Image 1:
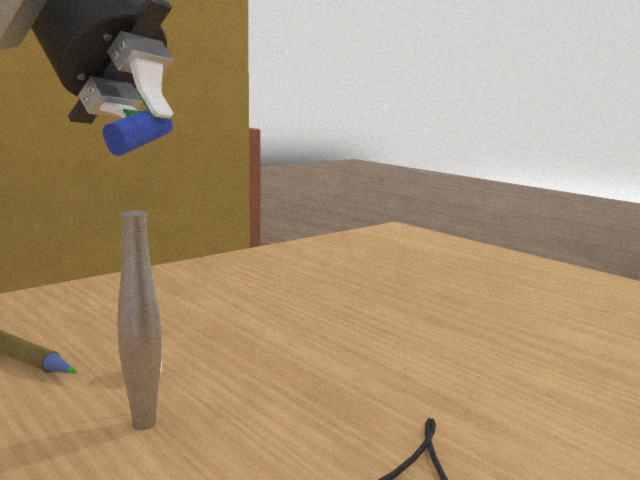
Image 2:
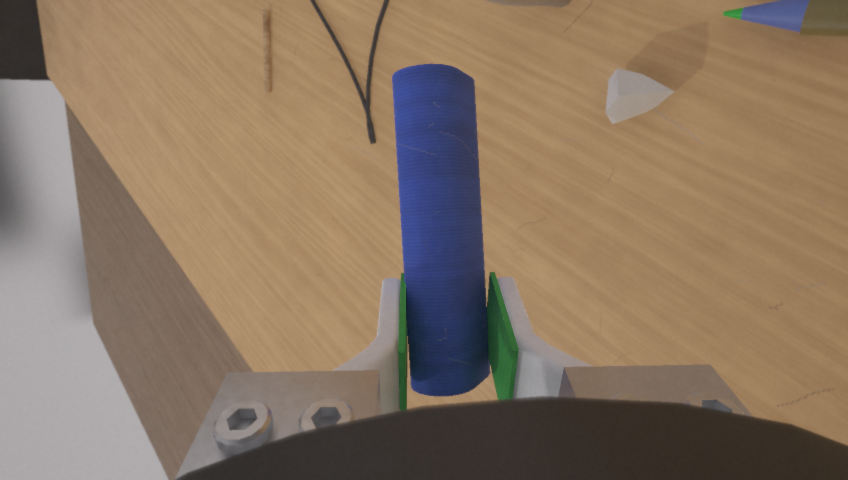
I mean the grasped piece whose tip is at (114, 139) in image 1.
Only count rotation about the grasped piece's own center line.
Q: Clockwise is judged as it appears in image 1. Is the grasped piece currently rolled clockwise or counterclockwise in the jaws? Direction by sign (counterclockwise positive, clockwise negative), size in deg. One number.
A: -30

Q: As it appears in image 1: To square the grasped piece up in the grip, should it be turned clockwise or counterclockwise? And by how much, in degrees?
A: Counterclockwise, 30°
